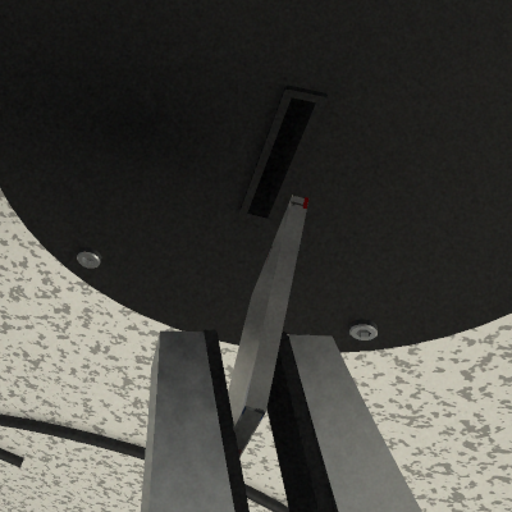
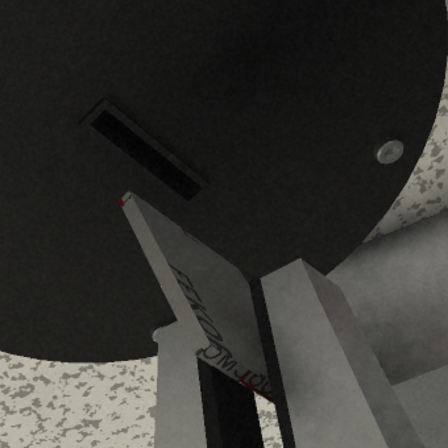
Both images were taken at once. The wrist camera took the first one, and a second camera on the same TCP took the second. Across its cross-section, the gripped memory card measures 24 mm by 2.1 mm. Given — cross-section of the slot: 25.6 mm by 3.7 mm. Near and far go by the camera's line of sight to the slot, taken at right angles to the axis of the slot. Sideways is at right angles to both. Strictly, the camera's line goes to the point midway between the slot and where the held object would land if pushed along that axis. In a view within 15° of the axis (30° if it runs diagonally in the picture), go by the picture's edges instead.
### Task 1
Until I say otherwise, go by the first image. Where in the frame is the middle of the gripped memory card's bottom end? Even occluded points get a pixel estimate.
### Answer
[277, 250]
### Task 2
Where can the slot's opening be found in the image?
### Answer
[278, 162]
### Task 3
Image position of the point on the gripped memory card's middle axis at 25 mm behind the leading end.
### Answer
[243, 402]
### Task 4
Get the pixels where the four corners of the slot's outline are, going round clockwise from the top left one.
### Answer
[291, 97], [316, 102], [267, 218], [247, 213]
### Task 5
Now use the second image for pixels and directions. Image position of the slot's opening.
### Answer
[149, 158]
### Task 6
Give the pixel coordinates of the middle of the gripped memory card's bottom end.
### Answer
[180, 235]
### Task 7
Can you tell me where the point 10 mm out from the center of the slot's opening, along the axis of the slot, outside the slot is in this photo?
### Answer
[165, 191]
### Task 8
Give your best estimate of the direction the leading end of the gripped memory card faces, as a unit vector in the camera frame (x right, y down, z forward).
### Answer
[-0.17, -0.45, 0.88]
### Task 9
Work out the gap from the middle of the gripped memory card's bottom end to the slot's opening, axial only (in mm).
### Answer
20 mm
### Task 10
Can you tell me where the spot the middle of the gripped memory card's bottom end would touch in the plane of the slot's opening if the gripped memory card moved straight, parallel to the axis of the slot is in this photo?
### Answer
[145, 162]
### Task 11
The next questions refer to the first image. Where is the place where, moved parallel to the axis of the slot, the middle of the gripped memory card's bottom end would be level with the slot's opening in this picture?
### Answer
[285, 163]
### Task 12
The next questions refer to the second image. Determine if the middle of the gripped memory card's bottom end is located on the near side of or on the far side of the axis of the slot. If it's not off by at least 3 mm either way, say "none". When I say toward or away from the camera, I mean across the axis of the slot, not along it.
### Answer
none
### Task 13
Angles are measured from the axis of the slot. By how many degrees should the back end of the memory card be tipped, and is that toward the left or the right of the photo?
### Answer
3°, toward the left.
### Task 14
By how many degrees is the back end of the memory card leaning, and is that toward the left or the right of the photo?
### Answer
3°, toward the right.
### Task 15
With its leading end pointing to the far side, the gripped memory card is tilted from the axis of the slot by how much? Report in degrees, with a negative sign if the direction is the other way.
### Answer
5
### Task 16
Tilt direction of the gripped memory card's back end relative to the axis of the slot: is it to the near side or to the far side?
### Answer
Near side
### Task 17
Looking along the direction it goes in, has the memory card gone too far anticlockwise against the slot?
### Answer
Yes
